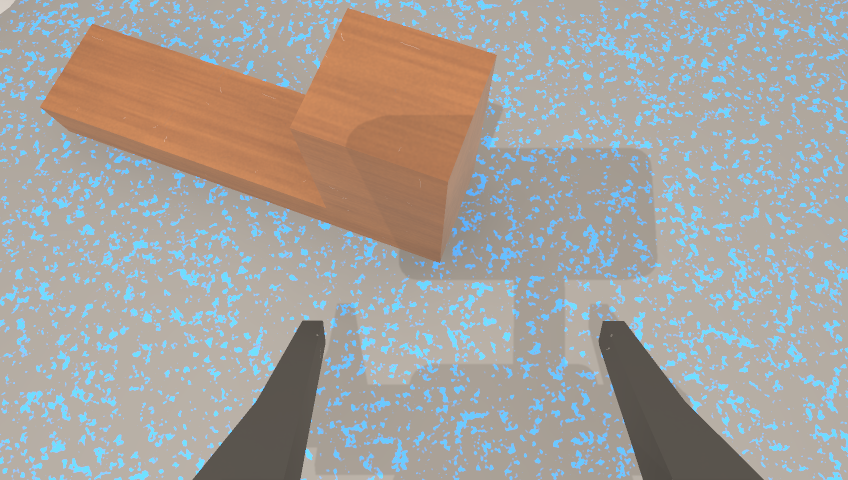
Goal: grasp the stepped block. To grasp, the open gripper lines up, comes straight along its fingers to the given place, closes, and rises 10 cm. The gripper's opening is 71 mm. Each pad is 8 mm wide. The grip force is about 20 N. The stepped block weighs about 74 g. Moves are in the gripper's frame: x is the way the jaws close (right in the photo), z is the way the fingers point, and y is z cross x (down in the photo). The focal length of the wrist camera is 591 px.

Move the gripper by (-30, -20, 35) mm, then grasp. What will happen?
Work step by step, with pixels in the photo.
Open fingertips: (232, 195) and (478, 195)
Their height above the table: 19 mm
Way in: clear.
The fingers overlap it by 23 mm from their tips.
Width at the pads: 39 mm
Once gripped, the pads press on it about 10° from head-on.
Weight: about 74 g
Center of mass: (318, 141)
The pads can hold that.
Answer: It's held firmly, and lifts cleanly.
